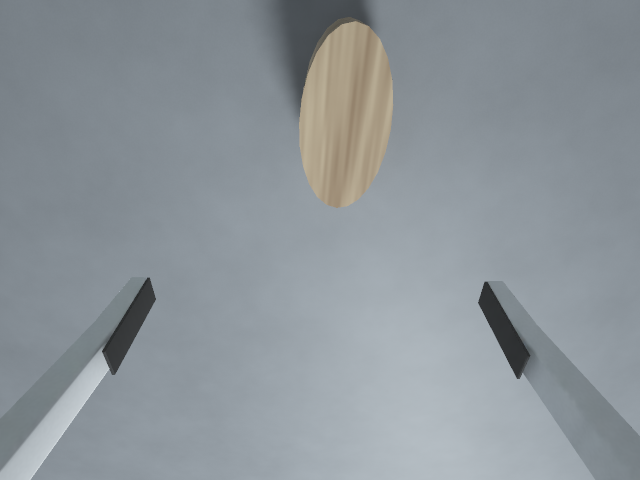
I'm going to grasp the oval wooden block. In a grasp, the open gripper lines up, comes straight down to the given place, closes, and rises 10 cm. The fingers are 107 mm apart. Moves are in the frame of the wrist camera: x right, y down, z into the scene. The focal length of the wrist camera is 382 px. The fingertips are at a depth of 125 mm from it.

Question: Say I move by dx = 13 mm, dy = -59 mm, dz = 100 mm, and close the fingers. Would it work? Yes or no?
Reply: Yes

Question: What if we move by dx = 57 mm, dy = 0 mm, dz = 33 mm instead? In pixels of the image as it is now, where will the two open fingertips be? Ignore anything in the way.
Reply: (327, 278) and (586, 281)

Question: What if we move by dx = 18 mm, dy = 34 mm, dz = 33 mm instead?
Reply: (231, 359) and (489, 362)

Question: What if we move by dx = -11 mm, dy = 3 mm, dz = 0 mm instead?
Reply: (120, 296) and (448, 299)

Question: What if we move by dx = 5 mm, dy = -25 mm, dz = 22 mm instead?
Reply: (191, 216) and (469, 220)
